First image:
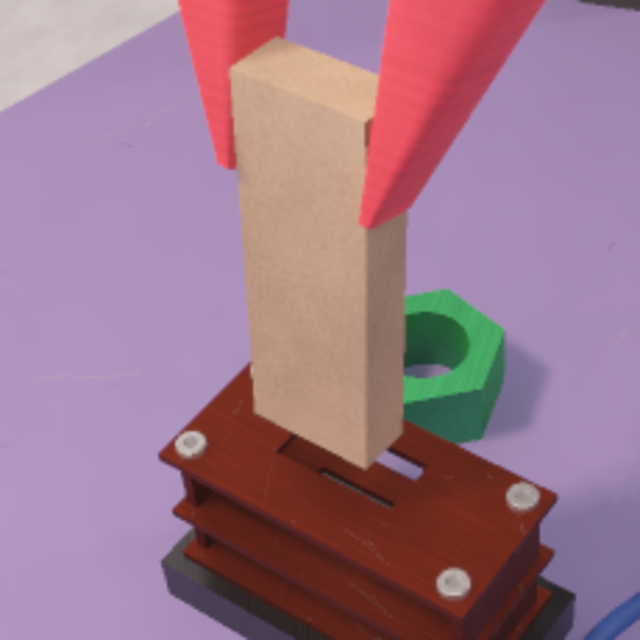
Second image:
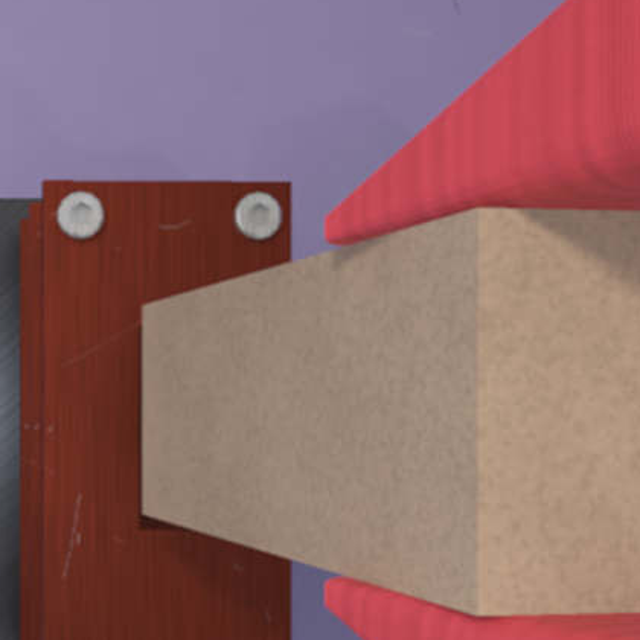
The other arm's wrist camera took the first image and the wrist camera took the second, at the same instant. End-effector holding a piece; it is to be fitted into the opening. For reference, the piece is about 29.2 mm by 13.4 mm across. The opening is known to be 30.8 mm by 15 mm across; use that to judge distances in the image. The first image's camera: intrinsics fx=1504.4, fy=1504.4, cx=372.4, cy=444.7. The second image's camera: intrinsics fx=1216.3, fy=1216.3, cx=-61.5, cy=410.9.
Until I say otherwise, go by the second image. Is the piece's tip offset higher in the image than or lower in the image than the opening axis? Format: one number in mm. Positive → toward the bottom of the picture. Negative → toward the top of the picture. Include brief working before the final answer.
Leading end at (188, 409), opening at (188, 428)
Gap along the axis ≈ 13.2 mm
Pushed straight in, it lands at (168, 409)
Its miss has a component of 18.3 px toward the top of the picture
Scale that way ≈ 6.59 px/mm
Offset = 18.3 / 6.59 = 2.8 mm
=> -2.8

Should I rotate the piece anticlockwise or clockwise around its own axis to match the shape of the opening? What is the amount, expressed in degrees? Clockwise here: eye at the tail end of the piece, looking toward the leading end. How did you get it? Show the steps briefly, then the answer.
Across its leading end, its midline runs from (188, 513) to (188, 305)
Matched to the opening, that would run from (188, 513) to (188, 305)
So it's rolled about 0°
=> 0 degrees
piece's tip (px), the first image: (328, 422)
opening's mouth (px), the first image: (351, 458)
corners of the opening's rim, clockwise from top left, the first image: (315, 409), (428, 465), (389, 510), (275, 451)
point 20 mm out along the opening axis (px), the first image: (344, 397)
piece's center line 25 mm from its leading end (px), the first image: (325, 333)
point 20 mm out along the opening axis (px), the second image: (222, 430)
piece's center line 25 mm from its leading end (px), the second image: (256, 410)
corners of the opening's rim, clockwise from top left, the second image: (139, 326), (237, 326), (237, 529), (139, 529)
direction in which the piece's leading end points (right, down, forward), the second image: [-0.12, 0.00, 0.99]
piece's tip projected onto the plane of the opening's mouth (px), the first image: (332, 462)
